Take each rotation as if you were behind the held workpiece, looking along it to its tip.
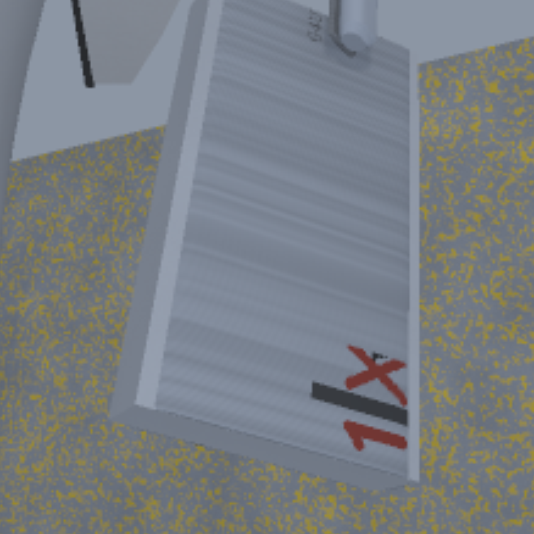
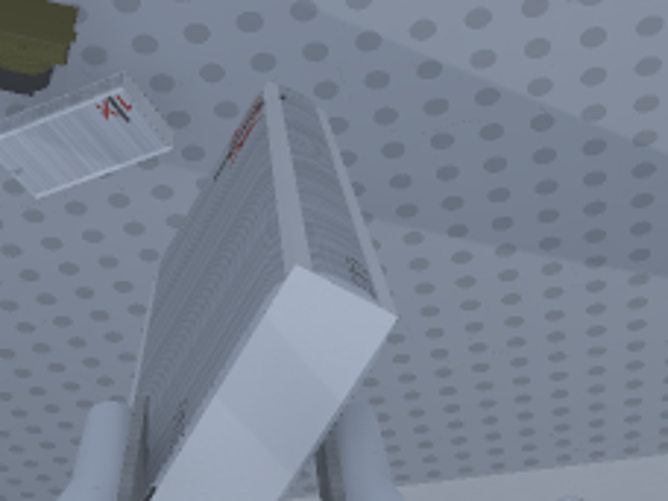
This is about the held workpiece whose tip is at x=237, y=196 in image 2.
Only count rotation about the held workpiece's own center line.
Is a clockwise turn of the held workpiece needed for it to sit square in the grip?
no
